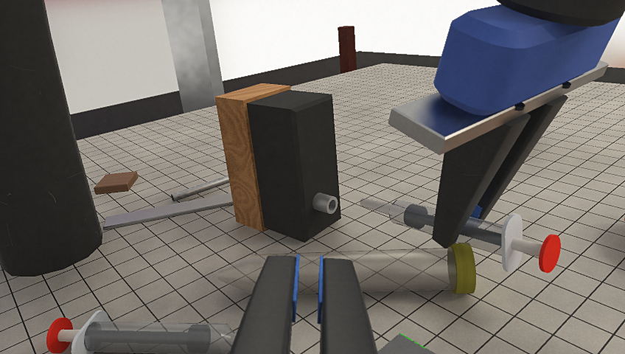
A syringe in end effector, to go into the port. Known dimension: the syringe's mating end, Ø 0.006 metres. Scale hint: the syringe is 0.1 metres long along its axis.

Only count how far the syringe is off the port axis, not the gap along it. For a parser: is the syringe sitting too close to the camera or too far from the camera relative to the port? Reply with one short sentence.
It is too far from the camera.
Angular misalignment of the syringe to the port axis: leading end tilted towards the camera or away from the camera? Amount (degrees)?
10 degrees away
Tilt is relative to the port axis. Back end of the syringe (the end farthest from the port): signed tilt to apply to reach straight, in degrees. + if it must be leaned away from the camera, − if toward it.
10°
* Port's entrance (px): x=332, y=205
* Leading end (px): x=363, y=201
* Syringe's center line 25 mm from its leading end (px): x=398, y=211
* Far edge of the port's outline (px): x=335, y=206
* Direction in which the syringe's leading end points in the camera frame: [-0.64, -0.16, 0.76]
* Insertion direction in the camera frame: [-0.76, -0.19, 0.63]
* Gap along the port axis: 16.7 mm
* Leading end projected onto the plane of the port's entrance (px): x=338, y=195
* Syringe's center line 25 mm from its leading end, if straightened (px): x=403, y=212
